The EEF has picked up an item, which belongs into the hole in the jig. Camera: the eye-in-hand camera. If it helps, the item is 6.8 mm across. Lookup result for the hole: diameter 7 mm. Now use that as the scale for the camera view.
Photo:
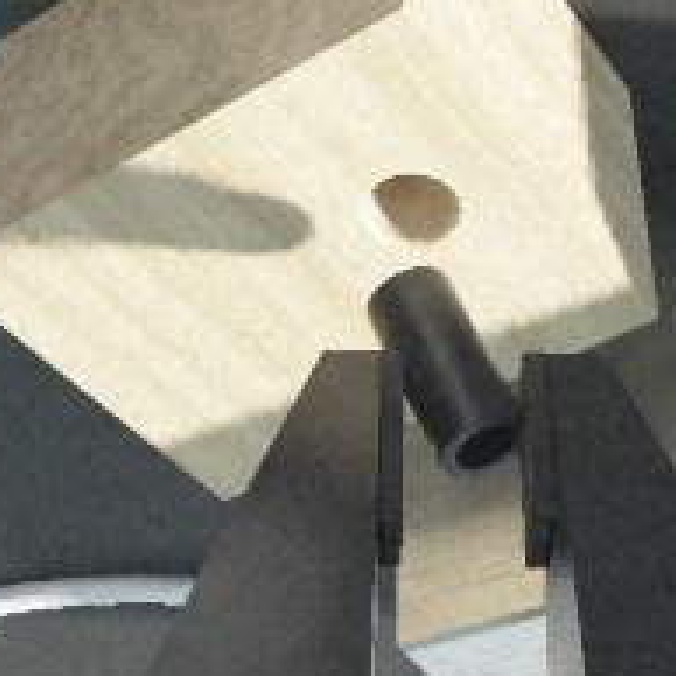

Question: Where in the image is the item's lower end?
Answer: x=409, y=299
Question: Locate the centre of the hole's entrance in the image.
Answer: x=411, y=210
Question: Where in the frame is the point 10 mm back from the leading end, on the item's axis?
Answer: x=459, y=398
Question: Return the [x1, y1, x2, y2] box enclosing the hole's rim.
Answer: [364, 176, 457, 243]
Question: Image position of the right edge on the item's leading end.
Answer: x=451, y=287
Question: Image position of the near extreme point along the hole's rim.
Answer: x=411, y=176
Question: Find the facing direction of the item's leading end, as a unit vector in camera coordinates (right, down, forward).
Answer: [-0.35, -0.71, 0.61]
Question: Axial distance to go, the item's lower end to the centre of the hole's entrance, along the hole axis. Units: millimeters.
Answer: 6.9 mm
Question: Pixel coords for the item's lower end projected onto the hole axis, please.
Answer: x=410, y=275
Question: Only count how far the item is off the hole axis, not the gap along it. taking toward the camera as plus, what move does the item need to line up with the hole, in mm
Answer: +2.6 mm
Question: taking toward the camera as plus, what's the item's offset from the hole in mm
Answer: -2.6 mm
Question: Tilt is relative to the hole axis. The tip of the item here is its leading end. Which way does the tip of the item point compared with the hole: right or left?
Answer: Left
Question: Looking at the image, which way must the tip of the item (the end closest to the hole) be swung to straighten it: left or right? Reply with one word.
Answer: right
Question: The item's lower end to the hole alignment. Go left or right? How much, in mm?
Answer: 0.1 mm right
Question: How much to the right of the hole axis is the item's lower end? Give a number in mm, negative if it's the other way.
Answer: -0.1
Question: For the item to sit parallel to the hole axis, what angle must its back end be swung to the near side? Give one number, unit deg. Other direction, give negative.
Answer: 1
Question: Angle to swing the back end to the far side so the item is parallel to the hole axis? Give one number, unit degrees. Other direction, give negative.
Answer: -1
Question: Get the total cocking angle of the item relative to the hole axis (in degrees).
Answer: 21
